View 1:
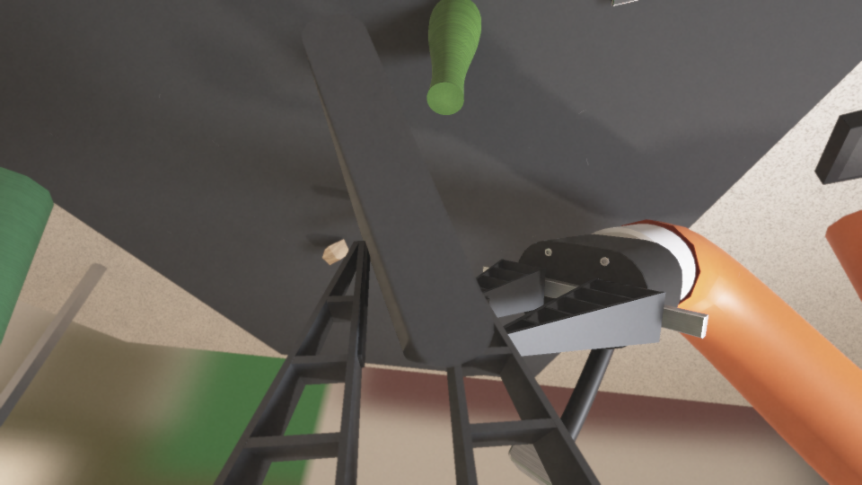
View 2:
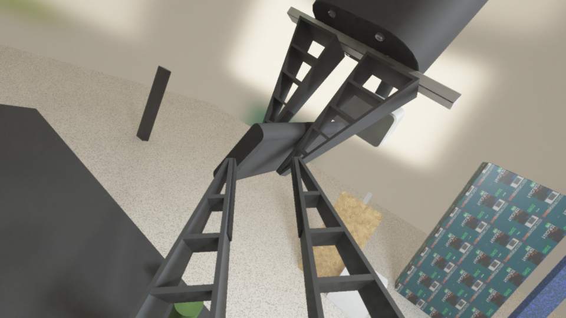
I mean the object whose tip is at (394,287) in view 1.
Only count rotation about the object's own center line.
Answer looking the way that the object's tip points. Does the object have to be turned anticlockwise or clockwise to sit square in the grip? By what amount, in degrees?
Clockwise, 19°
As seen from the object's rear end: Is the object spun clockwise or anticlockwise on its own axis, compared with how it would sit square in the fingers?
Anticlockwise
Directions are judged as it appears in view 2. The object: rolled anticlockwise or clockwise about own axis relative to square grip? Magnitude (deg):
Clockwise, 19°
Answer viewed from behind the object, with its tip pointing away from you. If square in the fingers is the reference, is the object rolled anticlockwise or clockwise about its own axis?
Anticlockwise
